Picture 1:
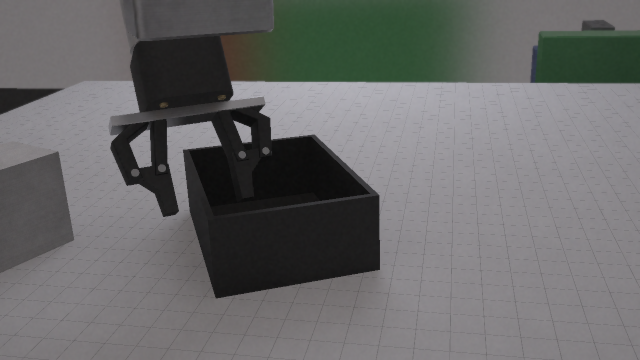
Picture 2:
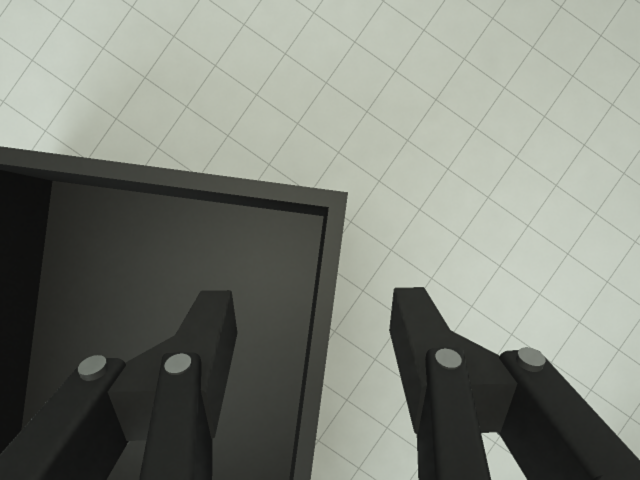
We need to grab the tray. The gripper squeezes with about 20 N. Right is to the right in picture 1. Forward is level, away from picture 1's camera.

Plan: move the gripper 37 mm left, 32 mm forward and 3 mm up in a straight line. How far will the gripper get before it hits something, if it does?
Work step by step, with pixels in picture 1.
Path of the gripper's tip: (209, 206) to (157, 185)
Height above the table: 45 mm to 48 mm
After 33 mm, a finger hits the tray at (199, 179).
Answer: About 33 mm
